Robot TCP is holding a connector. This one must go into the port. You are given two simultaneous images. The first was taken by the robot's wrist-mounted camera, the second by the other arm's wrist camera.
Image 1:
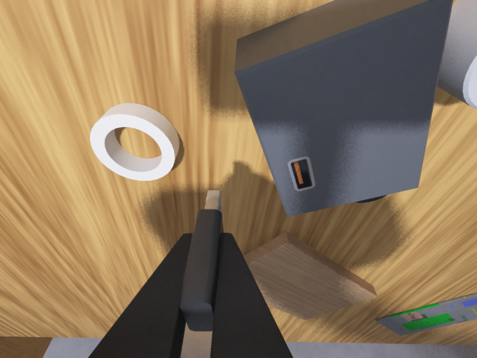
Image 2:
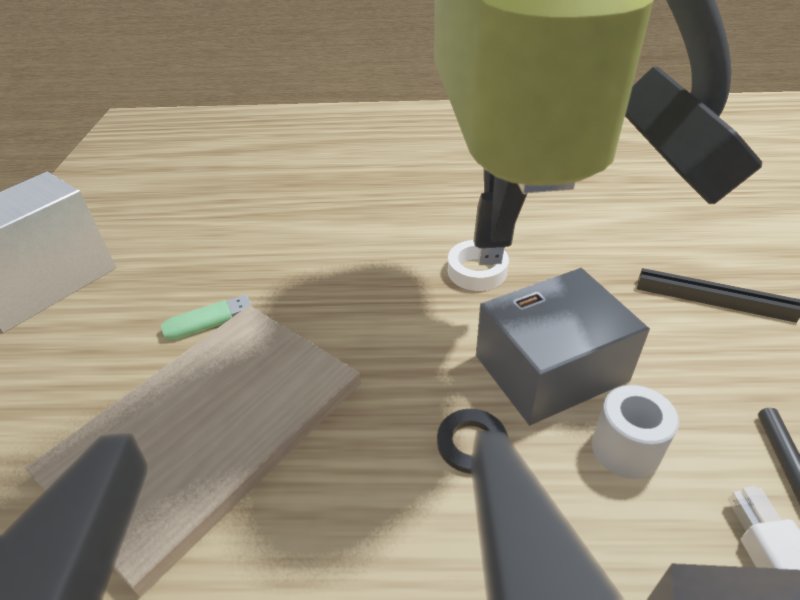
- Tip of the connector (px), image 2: [489, 262]
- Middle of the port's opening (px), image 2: [529, 300]
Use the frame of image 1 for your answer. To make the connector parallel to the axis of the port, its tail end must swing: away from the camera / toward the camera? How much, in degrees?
Away, 2 deg
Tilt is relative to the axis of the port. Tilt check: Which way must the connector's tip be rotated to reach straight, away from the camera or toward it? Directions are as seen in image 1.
The tip must be rotated 2° toward the camera.
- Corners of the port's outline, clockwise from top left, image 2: [514, 301], [537, 293], [543, 299], [521, 308]
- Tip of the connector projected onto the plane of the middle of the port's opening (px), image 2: [489, 263]
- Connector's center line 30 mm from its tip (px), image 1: [204, 280]
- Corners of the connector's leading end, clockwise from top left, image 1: [207, 189], [220, 189], [222, 213], [210, 213]
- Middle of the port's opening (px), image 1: [301, 174]
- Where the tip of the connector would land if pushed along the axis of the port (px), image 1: [215, 201]
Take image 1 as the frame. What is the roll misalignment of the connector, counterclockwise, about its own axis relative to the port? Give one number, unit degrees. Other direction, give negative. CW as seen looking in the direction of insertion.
-19
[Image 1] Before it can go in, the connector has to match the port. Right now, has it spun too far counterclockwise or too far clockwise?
clockwise
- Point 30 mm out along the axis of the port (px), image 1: [325, 255]
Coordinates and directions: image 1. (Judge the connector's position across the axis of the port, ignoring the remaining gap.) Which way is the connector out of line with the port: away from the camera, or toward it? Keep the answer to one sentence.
It is out of line away from the camera.
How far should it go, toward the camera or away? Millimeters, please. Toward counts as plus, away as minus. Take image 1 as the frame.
+10.3 mm
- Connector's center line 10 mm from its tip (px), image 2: [491, 246]
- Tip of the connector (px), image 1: [215, 201]
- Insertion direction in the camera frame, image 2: [0.03, 0.73, 0.68]
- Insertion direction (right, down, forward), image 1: [-0.01, -0.66, 0.75]
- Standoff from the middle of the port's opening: 0.4 mm
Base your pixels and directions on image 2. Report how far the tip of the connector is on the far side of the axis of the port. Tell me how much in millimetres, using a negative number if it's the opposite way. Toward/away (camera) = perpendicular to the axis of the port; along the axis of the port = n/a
24.7
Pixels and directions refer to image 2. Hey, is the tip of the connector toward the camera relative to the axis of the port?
No
